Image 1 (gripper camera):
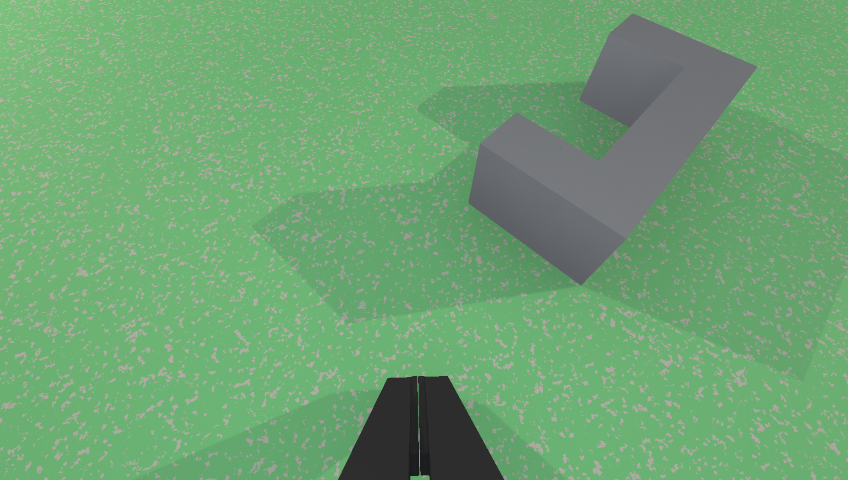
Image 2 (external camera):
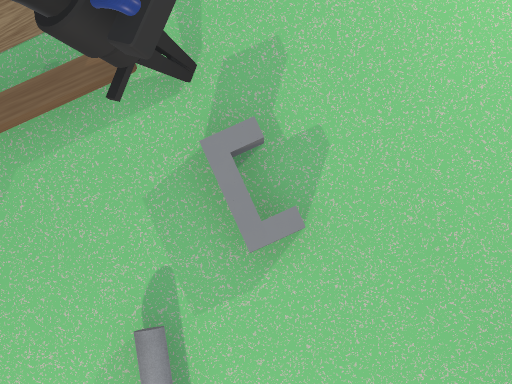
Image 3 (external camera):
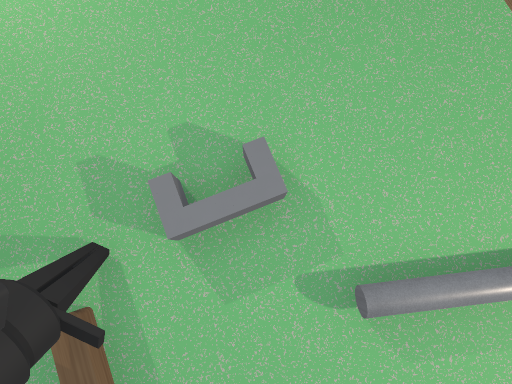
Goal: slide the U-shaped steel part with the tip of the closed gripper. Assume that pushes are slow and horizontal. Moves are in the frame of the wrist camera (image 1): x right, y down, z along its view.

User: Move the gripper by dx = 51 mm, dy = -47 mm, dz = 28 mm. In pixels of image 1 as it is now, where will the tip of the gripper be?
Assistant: [555, 229]

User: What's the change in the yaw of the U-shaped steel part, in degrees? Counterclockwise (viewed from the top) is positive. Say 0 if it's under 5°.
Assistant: 0

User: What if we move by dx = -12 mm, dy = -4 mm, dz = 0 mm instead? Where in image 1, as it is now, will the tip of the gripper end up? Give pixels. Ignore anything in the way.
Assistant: [378, 372]
